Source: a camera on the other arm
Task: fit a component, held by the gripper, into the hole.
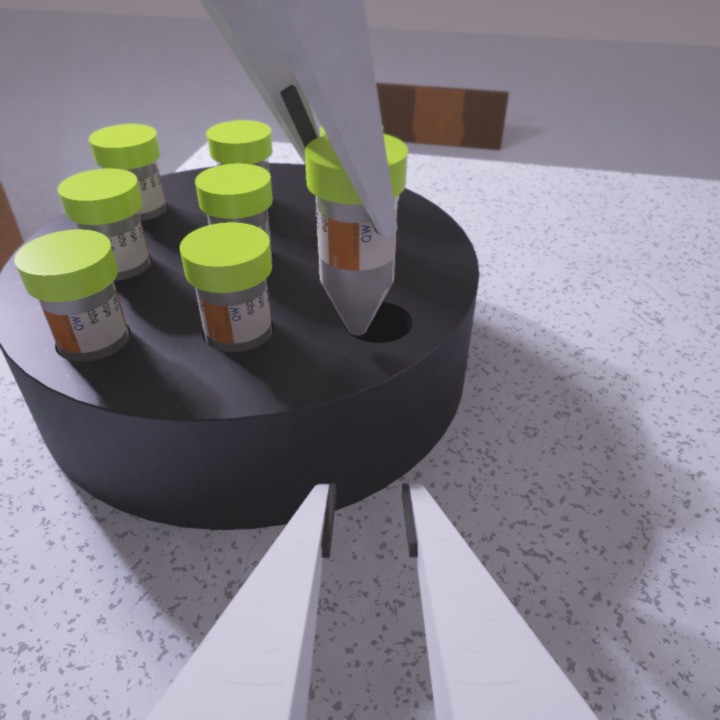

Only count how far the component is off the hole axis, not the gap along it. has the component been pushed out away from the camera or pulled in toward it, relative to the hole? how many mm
pulled in toward the camera, 14.9 mm
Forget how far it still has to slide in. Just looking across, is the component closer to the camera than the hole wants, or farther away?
closer
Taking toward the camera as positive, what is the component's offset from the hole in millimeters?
14.9 mm
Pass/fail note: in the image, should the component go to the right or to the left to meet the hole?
To the right
